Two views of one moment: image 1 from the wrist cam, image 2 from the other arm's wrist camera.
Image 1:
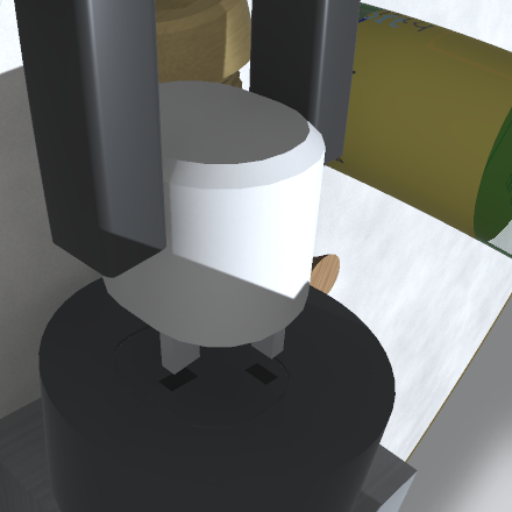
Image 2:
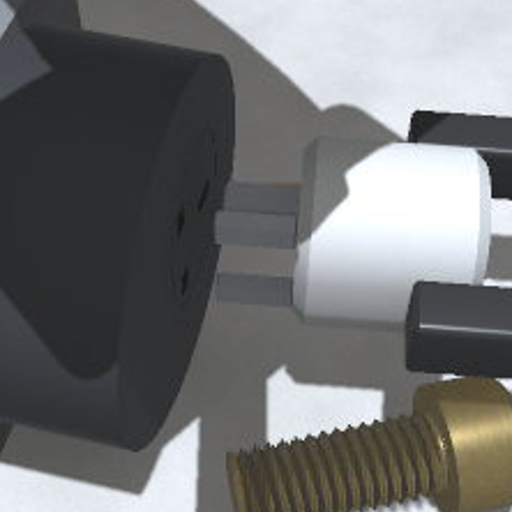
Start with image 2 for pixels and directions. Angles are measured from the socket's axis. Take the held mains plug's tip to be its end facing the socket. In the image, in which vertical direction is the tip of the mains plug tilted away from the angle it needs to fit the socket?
Down

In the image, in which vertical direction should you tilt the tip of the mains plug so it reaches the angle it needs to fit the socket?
Up

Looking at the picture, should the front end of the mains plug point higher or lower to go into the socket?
higher

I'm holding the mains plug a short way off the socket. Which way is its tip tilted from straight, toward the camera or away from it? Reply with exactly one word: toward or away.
toward
